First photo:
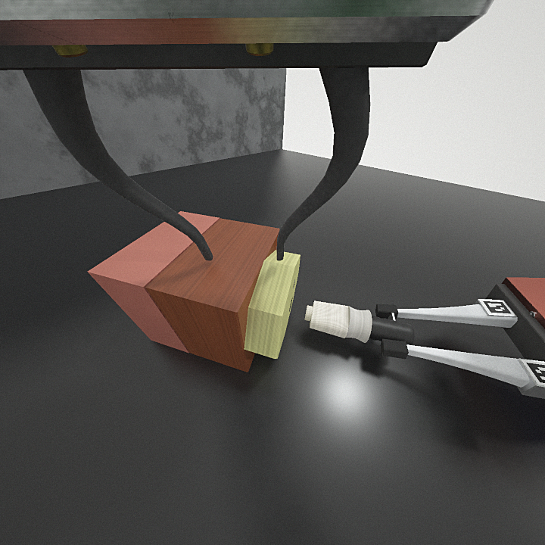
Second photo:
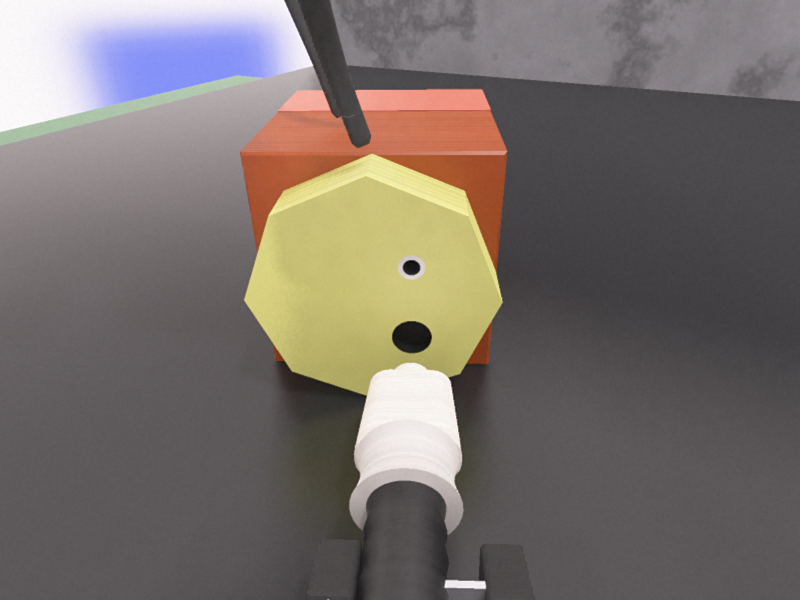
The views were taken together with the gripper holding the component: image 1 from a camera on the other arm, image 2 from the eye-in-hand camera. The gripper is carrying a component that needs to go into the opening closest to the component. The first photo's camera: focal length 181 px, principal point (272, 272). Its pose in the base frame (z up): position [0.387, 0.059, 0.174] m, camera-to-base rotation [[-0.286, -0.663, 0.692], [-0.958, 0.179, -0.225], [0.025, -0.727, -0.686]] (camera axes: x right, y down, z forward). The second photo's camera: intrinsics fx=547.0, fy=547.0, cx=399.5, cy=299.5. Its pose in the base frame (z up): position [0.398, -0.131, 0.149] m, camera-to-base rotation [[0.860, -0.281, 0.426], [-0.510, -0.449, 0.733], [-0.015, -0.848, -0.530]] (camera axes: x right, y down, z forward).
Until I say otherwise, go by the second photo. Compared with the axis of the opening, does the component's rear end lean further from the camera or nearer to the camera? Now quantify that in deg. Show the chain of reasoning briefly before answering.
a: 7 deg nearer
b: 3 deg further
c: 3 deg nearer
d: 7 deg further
Tip at (410, 378)
50 mm back along its center line: (406, 493)
If it were straight, that would be at (406, 499)
The difference has a component of 5.7 px nearer to the camera
At about 2.44 px/mm, that's 5.7 / 2.44 = 2.3 mm
Its rear end leans asin(2.3 / 50) = 3° that way, so its tip points further from the camera
Final answer: c
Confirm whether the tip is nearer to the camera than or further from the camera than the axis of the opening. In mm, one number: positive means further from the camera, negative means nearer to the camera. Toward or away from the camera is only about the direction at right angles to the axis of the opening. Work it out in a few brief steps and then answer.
The second photo: tip at (410, 378), opening at (411, 337)
The first photo: tip at (305, 312), opening at (290, 304)
Let g be the gap along the axis, d the offset away from the second photo's camera, and s the offset to the right in the second photo
s ≈ 0.2 mm
In the second photo it looks 14.4 mm out along the axis: 0.59 g + 0.81 d = 14.4
In the first photo it looks 16.1 mm out along the axis: 1.0 g + 0.04 d + 0.03 s = 16.1
Solving: g = 15.8 mm, d = 6.2 mm
Final answer: +6.2
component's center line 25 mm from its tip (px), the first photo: (332, 318)
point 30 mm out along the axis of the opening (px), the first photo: (321, 312)
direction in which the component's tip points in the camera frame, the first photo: [-0.96, -0.18, 0.22]
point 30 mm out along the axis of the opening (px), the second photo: (409, 392)
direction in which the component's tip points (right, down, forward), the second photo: [0.04, -0.49, 0.87]
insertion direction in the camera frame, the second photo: [0.04, -0.53, 0.85]
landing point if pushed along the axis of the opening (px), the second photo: (411, 351)
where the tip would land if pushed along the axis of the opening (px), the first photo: (290, 308)
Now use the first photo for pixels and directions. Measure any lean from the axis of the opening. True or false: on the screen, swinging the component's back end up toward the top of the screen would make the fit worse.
True
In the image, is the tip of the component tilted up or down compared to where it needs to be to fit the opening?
down
